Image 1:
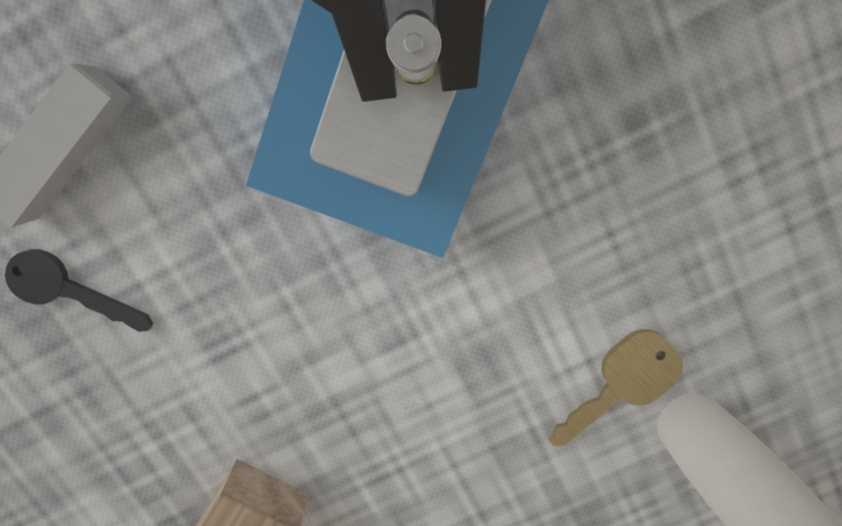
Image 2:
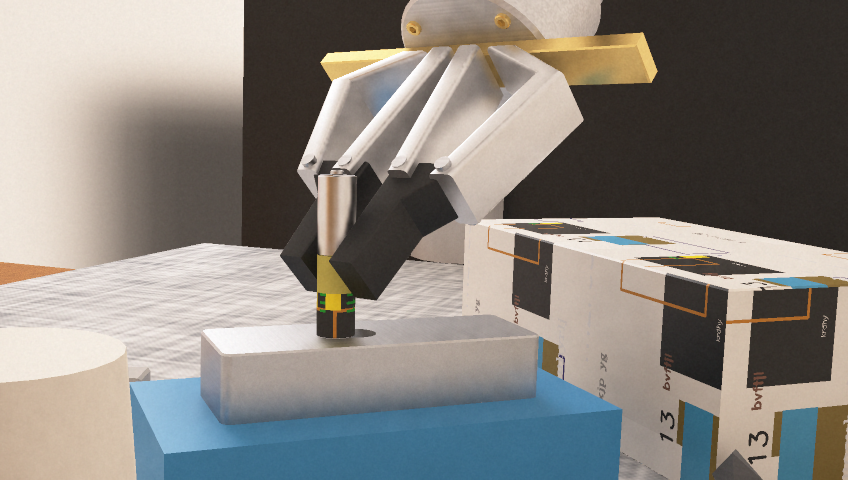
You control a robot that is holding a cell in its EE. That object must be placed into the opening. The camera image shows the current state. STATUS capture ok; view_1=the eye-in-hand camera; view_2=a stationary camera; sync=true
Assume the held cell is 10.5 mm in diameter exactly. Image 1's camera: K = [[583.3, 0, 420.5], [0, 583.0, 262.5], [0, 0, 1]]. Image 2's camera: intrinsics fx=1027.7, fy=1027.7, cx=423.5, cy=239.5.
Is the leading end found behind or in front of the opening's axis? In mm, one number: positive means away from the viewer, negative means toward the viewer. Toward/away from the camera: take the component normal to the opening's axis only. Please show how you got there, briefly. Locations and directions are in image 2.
Leading end at (335, 335), opening at (356, 333)
Gap along the axis ≈ 0.4 mm
Pushed straight in, it lands at (335, 336)
Its miss has a component of 4.2 px toward the viewer
Scale that way ≈ 0.79 px/mm
Offset = 4.2 / 0.79 = 5.3 mm
Answer: -5.3
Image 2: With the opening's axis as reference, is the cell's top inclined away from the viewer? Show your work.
If it were straight, the cell would be seen about 77° from end-on
It's seen about 80° from end-on
Its top leans 80 - 77 = 3° away from the viewer, so its leading end points toward the viewer
Answer: Yes
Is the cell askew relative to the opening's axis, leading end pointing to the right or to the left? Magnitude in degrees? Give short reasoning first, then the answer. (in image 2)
Leading end at (335, 335)
30 mm back along its center line: (336, 226)
If it were straight, that would be at (338, 227)
The difference has a component of 1.2 px to the left
At about 3.7 px/mm, that's 1.2 / 3.7 = 0.3 mm
Its top leans asin(0.3 / 30) = 1° that way, so its leading end points to the right
Answer: Right, 1°
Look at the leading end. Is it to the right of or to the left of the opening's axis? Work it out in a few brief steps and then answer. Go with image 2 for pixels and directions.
Leading end at (335, 335), opening at (356, 333)
Gap along the axis ≈ 0.4 mm
Pushed straight in, it lands at (335, 336)
Its miss has a component of 20.5 px to the left
Scale that way ≈ 3.62 px/mm
Offset = 20.5 / 3.62 = 5.7 mm
Answer: Left
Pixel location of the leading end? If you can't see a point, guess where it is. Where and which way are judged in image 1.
(416, 64)
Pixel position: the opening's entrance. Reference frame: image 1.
(414, 32)
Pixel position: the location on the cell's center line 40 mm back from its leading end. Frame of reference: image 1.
(413, 46)
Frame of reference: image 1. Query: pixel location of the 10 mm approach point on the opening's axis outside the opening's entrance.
(415, 27)
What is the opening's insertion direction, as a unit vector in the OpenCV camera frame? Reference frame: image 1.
[-0.04, -0.26, 0.96]
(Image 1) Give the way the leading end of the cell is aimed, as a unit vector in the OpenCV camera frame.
[0.00, -0.24, 0.97]
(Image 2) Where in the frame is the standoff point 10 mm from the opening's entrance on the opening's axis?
(357, 297)
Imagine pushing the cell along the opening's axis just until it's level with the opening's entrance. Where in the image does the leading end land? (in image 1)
(415, 64)
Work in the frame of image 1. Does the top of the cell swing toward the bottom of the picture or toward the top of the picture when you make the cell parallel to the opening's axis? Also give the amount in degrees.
Down, 1°
